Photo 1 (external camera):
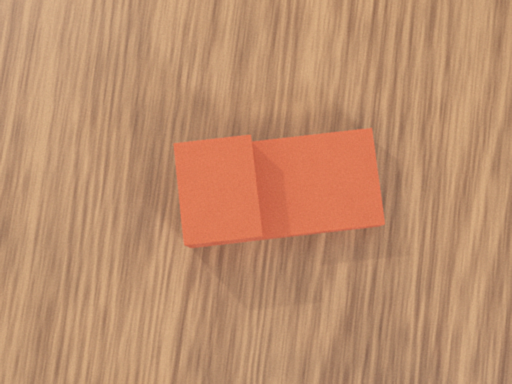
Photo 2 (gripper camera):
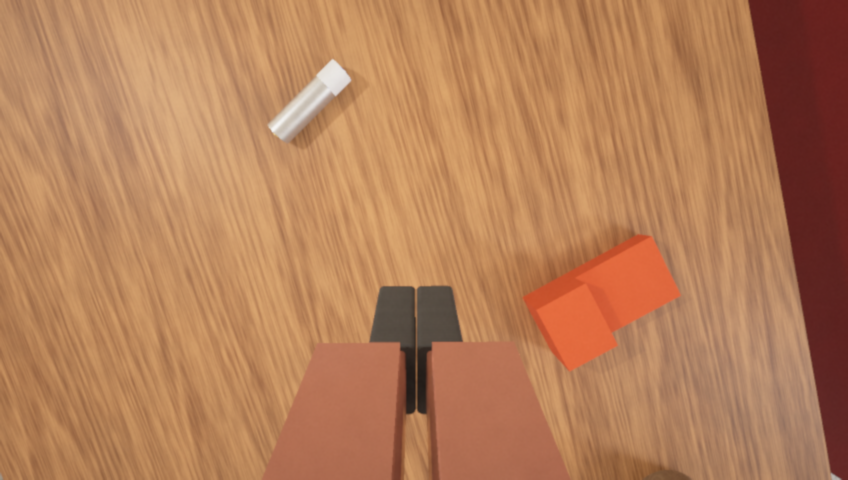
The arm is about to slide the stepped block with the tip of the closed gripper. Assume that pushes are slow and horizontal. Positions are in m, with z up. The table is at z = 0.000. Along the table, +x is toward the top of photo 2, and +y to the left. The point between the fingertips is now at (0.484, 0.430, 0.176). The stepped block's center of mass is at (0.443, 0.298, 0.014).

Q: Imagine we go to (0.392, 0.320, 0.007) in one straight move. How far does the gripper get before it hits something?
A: About 0.186 m
